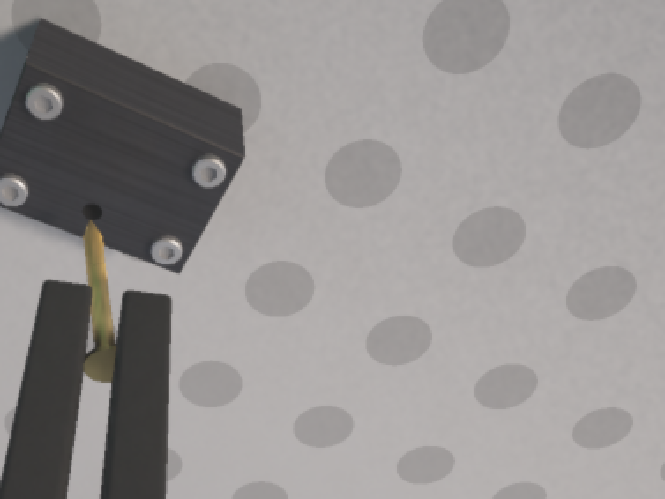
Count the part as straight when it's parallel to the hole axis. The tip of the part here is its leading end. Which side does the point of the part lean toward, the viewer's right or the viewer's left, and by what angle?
The viewer's left, 9°
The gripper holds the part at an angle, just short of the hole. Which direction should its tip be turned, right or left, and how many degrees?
Right, 9 degrees
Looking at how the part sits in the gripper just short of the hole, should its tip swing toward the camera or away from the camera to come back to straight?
Its tip should swing 2° away from the camera.
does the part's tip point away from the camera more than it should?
no
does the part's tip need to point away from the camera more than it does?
yes
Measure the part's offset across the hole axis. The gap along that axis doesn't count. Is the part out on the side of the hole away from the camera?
No
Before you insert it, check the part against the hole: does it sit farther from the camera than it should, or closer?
Closer
